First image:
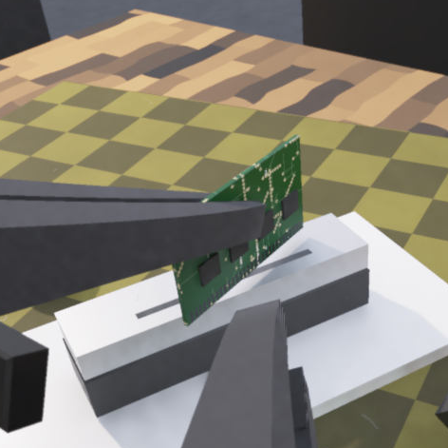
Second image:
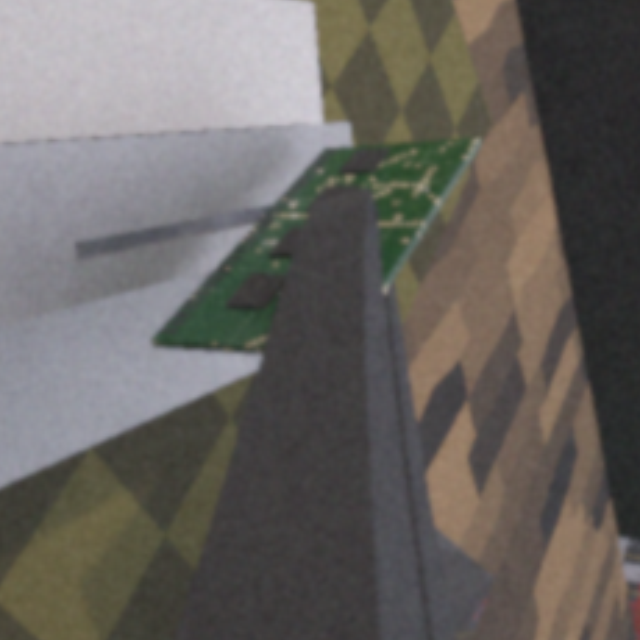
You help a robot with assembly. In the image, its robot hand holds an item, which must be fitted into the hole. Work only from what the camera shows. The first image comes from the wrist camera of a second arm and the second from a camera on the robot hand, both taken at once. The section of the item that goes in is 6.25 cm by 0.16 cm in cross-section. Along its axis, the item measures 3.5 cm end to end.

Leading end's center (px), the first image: [248, 272]
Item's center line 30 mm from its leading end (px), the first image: [239, 191]
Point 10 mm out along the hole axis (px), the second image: [259, 223]
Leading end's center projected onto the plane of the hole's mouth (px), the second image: [237, 234]
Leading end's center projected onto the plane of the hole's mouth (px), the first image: [249, 279]
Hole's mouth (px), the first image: [227, 282]
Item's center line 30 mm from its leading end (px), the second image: [395, 232]
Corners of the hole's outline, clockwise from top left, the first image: [134, 314], [308, 248], [312, 252], [138, 319]
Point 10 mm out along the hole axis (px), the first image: [224, 257]
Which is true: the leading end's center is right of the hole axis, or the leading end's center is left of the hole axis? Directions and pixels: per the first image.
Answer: Right
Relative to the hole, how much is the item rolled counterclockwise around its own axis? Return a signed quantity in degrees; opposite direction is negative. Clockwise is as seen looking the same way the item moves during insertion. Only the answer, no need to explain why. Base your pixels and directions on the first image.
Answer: +25
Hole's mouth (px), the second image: [213, 224]
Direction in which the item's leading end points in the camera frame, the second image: [-0.87, 0.02, 0.50]
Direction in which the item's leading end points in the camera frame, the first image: [0.06, 0.74, 0.67]
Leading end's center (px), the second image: [249, 234]
